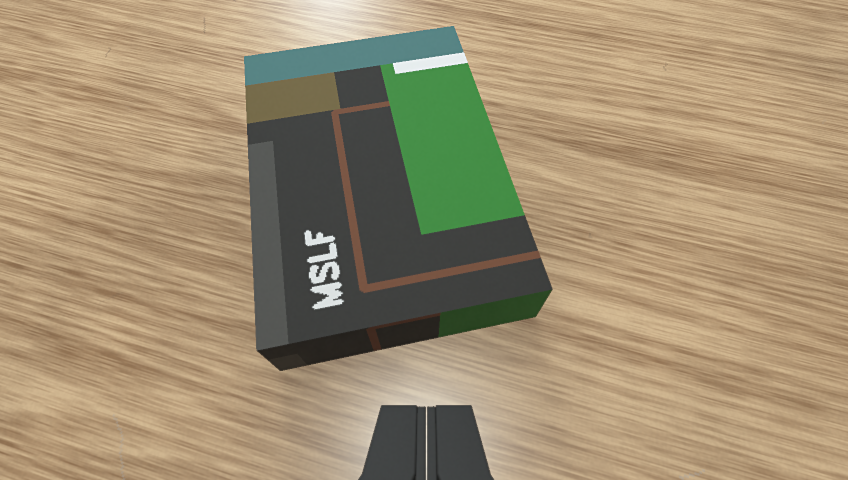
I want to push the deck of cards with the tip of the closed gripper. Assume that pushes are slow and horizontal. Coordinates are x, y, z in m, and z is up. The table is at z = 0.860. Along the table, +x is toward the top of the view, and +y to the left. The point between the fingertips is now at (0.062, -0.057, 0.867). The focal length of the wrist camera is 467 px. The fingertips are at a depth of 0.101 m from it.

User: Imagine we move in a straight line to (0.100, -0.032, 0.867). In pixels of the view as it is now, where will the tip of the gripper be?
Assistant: (327, 270)

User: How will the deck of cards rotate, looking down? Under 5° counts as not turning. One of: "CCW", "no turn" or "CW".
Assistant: CW

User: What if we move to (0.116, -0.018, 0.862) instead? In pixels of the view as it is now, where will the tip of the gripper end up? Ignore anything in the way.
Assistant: (286, 227)

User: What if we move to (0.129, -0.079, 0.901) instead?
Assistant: (523, 89)
